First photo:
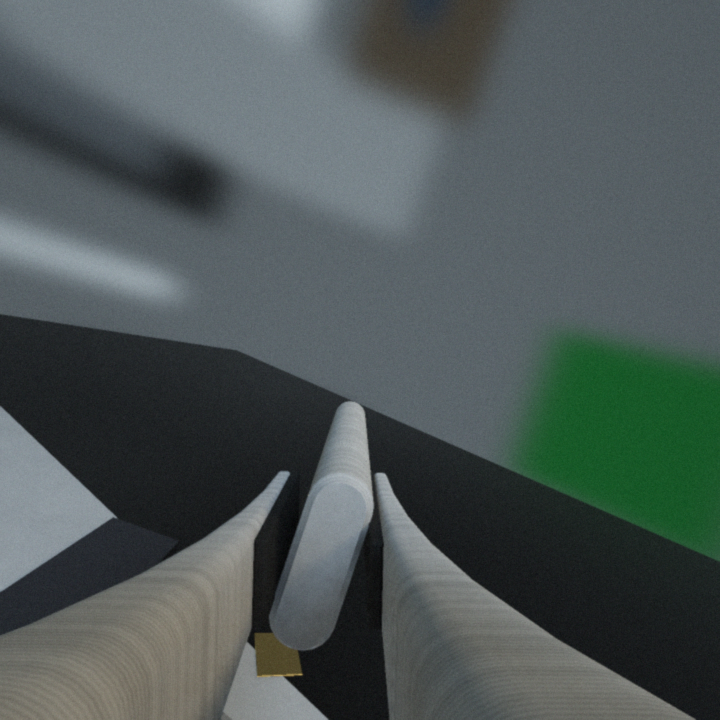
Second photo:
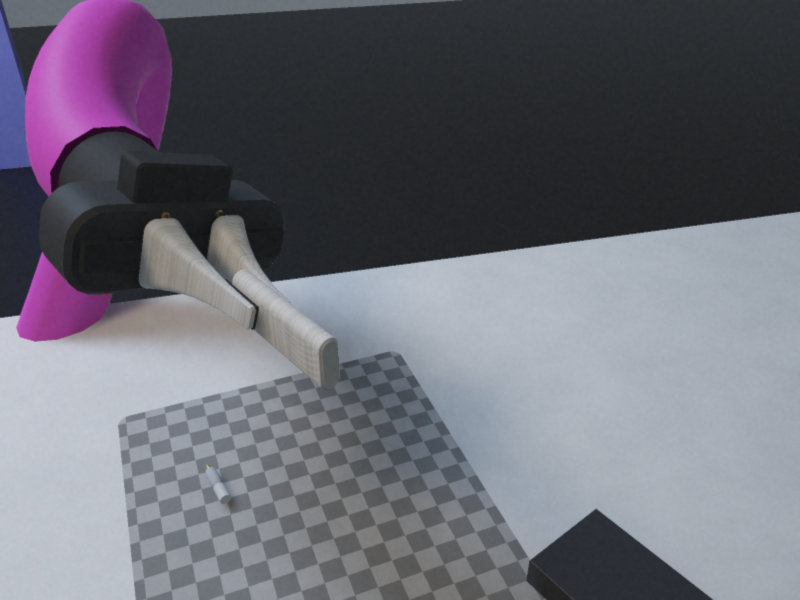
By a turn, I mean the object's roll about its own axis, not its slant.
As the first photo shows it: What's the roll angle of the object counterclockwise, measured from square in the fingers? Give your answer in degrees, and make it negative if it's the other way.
-17.2
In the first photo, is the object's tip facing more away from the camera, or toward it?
Away
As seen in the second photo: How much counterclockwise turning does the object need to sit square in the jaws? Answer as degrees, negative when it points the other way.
-17.2
